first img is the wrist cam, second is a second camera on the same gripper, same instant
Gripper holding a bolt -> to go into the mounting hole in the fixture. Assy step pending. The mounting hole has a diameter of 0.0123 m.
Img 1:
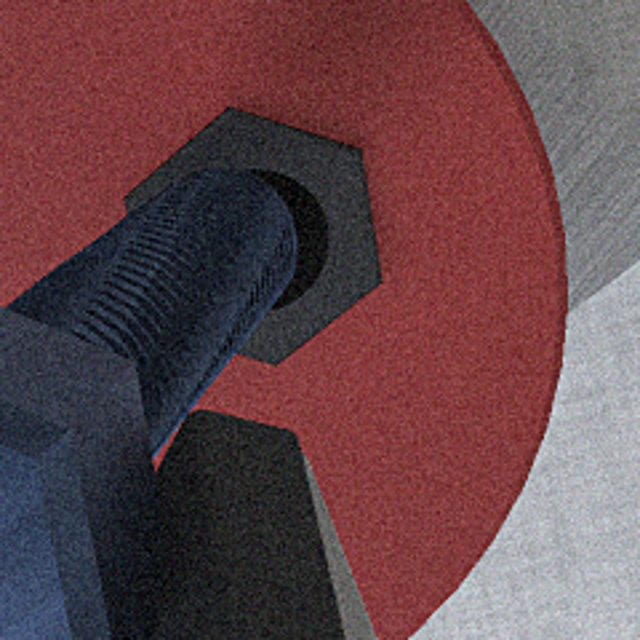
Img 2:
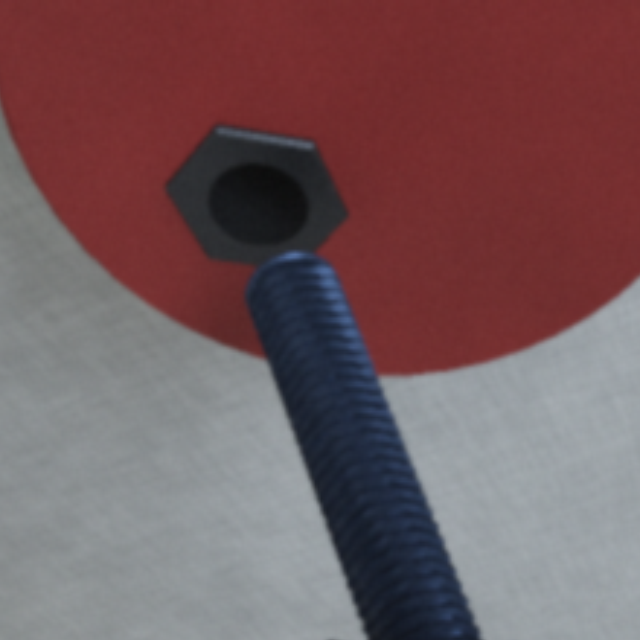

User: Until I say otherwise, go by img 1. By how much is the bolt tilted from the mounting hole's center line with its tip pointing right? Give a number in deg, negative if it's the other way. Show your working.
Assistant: Tip at (221, 242)
50 mm back along its center line: (21, 439)
If it were straight, that would be at (247, 528)
The difference has a component of 212.8 px left
At about 19.86 px/mm, that's 212.8 / 19.86 = 10.7 mm
Its rear end leans asin(10.7 / 50) = 12° that way, so its tip points right
Final answer: 12
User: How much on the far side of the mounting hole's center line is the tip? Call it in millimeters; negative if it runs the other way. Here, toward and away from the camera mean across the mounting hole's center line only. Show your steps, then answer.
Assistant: Img 1: tip at (221, 242), mounting hole at (253, 242)
Img 2: tip at (291, 286), mounting hole at (259, 206)
Let g be the gap along the axis, d the offset away from img 1's camera, and s the offset to the right in img 1
s ≈ -2.5 mm
In img 1 it looks -0.4 mm out along the axis: 0.29 g + 0.96 d + 0.03 s = -0.4
In img 2 it looks 8.9 mm out along the axis: 0.63 g - 0.73 d + 0.27 s = 8.9
Solving: g = 11.0 mm, d = -3.7 mm
Final answer: -3.7
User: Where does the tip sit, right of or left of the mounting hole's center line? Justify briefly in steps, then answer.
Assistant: Tip at (221, 242), mounting hole at (253, 242)
Gap along the axis ≈ 10.9 mm
Pushed straight in, it lands at (218, 203)
Its miss has a component of 30.5 px left
Scale that way ≈ 12.42 px/mm
Offset = 30.5 / 12.42 = 2.5 mm
Final answer: left
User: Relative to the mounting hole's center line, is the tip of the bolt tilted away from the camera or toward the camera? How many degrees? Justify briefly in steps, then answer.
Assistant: Tip at (221, 242)
50 mm back along its center line: (21, 439)
If it were straight, that would be at (247, 528)
The difference has a component of 101.7 px toward the camera
At about 18.19 px/mm, that's 101.7 / 18.19 = 5.6 mm
Its rear end leans asin(5.6 / 50) = 6° that way, so its tip points away from the camera
Final answer: away, 6 deg
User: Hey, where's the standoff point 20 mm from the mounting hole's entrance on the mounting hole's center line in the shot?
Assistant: (265, 322)
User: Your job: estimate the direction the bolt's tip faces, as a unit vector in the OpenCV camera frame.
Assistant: [0.35, -0.29, 0.89]
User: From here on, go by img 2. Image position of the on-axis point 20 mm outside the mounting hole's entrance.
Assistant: (262, 323)
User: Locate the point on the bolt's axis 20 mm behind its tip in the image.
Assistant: (338, 411)
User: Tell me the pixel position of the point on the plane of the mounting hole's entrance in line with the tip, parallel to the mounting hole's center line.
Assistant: (288, 225)
